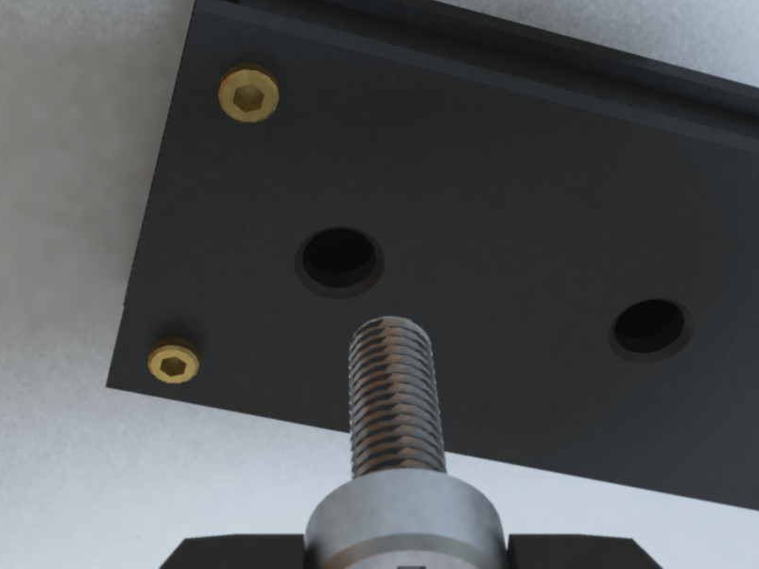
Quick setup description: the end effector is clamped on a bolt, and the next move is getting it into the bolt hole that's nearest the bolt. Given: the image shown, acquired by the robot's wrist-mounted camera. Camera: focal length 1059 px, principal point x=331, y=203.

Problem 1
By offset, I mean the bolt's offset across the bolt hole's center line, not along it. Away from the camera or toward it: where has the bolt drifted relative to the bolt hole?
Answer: Toward it
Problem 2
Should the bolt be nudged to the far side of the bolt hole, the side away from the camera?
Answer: Yes
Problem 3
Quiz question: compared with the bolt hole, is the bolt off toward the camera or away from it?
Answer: Toward it
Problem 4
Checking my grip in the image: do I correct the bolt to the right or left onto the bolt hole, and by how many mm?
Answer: Left, 3.4 mm
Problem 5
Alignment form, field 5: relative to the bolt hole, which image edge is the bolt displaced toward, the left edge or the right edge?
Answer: Right edge
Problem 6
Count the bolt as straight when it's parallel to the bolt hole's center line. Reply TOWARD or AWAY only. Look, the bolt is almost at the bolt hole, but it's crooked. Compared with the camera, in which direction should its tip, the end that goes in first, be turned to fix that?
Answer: TOWARD
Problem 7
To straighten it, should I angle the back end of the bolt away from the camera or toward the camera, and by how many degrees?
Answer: Away from the camera, 2.1 degrees
